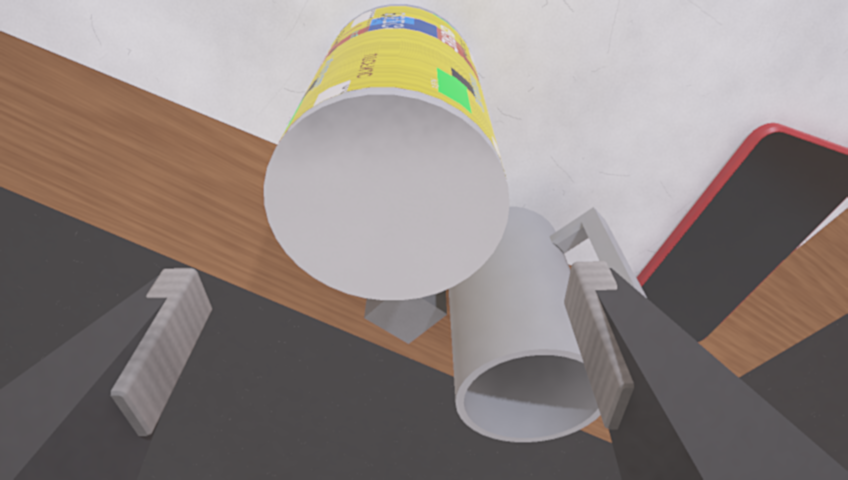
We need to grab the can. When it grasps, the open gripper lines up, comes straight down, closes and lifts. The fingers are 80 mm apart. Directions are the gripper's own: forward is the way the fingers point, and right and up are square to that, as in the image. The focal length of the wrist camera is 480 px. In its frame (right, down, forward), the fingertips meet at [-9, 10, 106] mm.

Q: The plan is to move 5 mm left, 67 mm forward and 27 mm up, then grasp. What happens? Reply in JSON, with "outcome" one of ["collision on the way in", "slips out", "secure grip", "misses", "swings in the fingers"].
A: {"outcome": "slips out"}

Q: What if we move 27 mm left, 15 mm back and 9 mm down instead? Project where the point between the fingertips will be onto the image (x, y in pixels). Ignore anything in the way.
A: [256, 370]

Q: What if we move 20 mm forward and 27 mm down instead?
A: [396, 307]

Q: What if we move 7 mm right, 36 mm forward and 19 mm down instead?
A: [419, 251]

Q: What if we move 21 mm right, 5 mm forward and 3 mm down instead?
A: [478, 278]
